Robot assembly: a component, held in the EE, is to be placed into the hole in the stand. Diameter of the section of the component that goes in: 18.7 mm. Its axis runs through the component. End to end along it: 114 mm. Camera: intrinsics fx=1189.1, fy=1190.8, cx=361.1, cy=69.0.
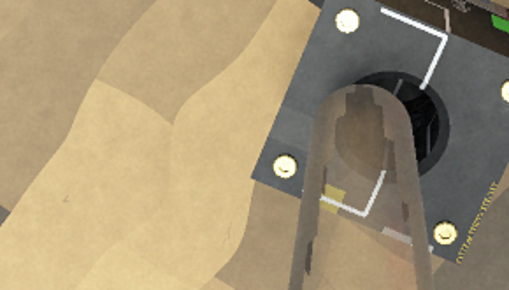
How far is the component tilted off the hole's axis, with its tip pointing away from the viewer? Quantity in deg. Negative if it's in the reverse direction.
1.3

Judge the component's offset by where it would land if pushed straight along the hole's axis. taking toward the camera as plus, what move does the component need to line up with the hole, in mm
-2.5 mm

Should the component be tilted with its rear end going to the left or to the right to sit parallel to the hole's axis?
left

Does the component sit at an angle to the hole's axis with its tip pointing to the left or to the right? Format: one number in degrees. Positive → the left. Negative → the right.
2.9

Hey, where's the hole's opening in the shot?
(390, 128)

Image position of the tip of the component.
(361, 131)

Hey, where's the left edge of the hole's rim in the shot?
(342, 121)

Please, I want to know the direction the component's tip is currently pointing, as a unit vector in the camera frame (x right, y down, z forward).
[0.00, -0.24, 0.97]

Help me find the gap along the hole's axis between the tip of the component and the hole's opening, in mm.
12.4 mm

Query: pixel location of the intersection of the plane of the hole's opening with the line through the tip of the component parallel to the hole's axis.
(364, 112)

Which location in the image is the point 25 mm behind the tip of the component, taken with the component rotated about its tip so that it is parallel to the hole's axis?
(353, 177)
